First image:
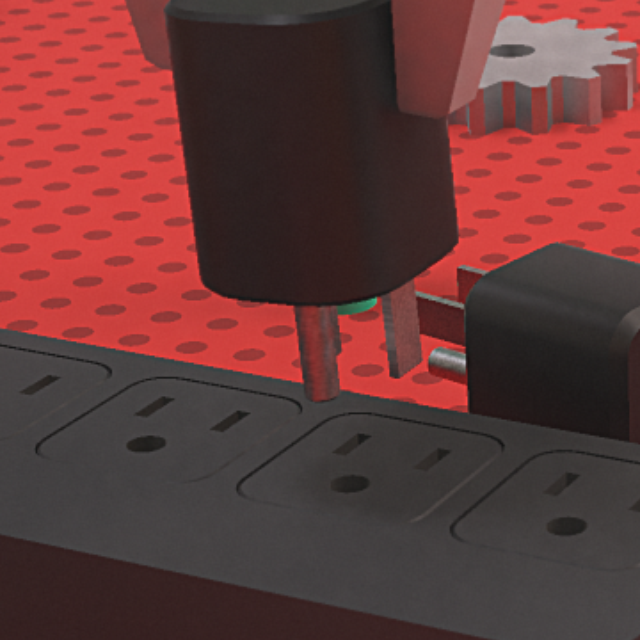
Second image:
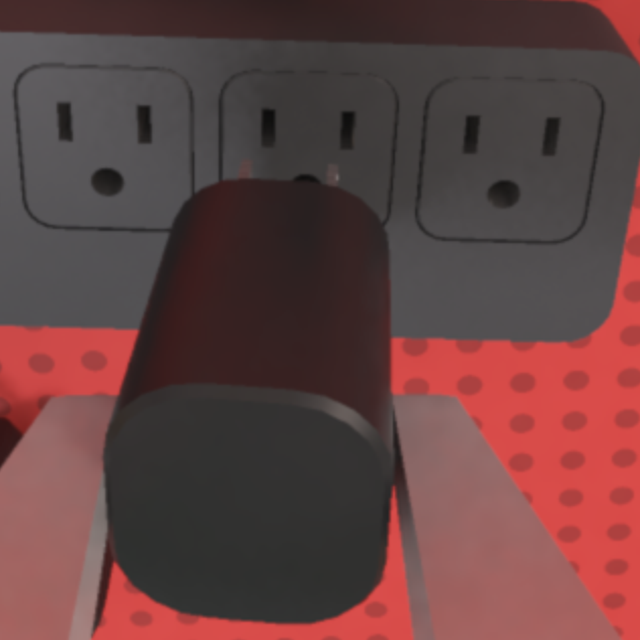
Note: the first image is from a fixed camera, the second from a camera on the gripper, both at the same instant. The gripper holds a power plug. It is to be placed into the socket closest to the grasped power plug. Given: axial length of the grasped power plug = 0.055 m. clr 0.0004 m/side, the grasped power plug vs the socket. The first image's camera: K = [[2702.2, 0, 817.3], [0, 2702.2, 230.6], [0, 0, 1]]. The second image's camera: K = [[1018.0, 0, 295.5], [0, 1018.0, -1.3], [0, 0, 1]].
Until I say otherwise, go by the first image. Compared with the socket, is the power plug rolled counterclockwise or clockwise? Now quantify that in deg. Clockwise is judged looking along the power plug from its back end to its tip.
0°
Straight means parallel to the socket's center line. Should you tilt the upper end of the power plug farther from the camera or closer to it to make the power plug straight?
closer
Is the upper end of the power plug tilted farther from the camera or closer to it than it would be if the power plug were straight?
farther
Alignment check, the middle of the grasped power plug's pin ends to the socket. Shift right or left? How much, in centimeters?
Right, 0.3 cm
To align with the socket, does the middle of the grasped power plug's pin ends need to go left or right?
Right
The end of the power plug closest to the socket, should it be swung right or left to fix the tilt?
It should be swung left.
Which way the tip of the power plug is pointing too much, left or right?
It points too much to the right.
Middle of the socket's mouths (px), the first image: (372, 466)
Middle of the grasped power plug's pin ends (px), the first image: (346, 380)
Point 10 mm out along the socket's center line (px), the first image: (368, 399)
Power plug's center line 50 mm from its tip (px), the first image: (303, 19)
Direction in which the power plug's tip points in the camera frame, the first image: [0.05, 0.94, 0.33]
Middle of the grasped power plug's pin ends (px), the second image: (289, 208)
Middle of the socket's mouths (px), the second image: (306, 157)
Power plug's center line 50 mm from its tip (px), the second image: (251, 479)
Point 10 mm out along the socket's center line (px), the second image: (306, 191)
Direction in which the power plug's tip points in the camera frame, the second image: [0.07, -0.38, 0.92]
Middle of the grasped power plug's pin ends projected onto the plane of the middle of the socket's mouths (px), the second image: (290, 162)
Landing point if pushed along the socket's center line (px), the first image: (351, 466)
